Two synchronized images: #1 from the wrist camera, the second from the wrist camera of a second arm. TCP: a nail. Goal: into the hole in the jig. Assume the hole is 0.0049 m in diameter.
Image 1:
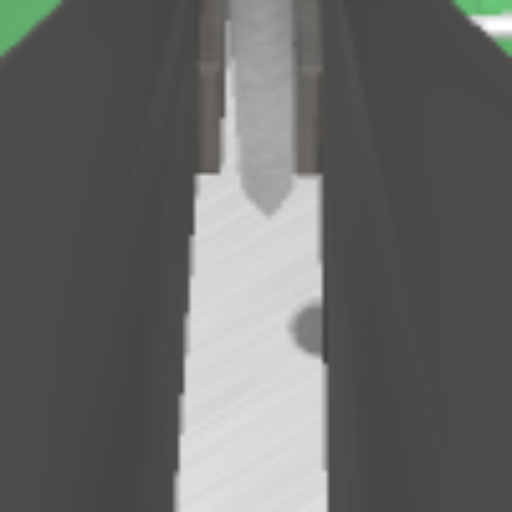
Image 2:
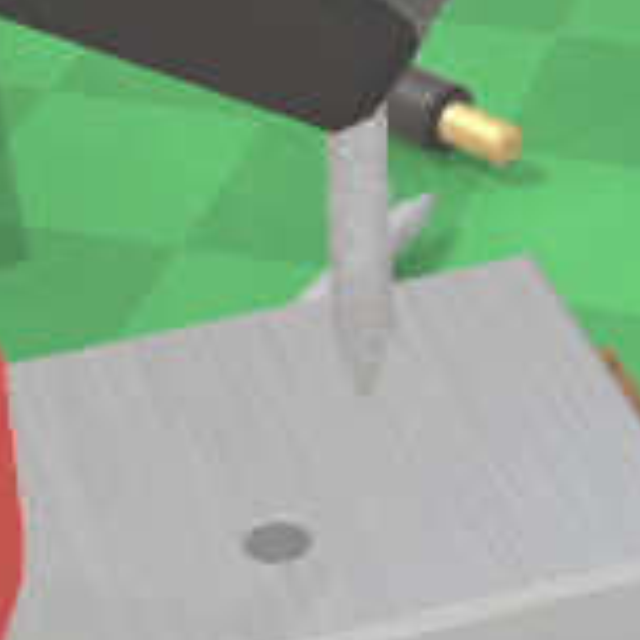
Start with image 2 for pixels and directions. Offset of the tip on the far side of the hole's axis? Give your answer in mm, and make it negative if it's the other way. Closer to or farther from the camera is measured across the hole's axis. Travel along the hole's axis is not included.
2.4

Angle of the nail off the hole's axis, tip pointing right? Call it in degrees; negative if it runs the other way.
-1

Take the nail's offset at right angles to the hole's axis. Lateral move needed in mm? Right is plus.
-7.3 mm

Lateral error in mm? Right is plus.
7.3 mm
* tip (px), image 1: (269, 214)
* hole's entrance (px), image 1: (321, 327)
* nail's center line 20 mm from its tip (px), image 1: (264, 100)
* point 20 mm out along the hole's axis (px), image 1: (331, 232)
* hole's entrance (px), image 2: (277, 538)
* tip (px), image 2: (365, 401)
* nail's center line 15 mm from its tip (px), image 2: (359, 230)
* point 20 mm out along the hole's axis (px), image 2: (261, 320)
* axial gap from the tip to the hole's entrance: 10.3 mm
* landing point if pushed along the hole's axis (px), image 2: (371, 510)
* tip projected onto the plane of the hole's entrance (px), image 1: (267, 263)

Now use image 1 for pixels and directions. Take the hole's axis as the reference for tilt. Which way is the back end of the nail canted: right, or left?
It's canted left.

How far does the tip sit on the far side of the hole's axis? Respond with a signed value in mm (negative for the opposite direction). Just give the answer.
5.8
